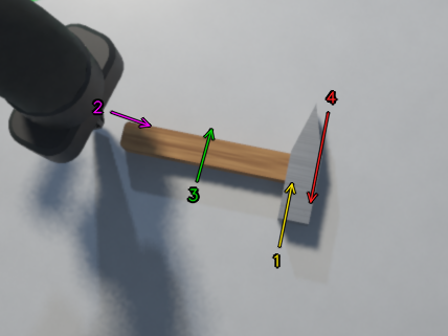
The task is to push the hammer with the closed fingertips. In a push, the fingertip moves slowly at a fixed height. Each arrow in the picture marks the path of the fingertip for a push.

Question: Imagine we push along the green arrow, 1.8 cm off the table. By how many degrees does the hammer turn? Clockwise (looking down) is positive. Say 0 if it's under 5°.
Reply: 22
